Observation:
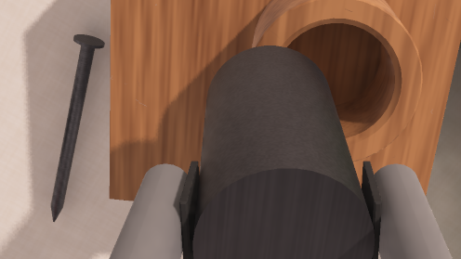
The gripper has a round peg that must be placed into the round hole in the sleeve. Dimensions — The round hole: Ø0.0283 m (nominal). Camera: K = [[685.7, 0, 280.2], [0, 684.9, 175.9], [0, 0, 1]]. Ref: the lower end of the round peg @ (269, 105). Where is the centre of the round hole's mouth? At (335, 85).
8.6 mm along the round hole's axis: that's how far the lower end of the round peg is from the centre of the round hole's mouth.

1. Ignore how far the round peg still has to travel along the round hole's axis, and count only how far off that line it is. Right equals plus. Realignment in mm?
15.3 mm
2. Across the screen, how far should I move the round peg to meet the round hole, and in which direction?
15.3 mm to the right
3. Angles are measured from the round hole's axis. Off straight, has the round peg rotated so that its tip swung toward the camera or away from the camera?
Toward the camera
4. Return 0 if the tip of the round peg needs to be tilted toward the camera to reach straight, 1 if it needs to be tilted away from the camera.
1
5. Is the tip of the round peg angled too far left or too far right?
Too far left
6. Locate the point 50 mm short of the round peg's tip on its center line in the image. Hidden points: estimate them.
(282, 231)
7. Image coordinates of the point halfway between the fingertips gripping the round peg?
(280, 192)
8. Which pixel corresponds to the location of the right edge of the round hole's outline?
(395, 79)
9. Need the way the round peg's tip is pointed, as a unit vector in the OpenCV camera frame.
[-0.06, -0.49, 0.87]
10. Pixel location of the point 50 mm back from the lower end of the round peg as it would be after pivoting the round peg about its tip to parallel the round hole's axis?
(264, 210)
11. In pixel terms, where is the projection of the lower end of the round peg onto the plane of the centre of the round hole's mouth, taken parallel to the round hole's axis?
(269, 93)
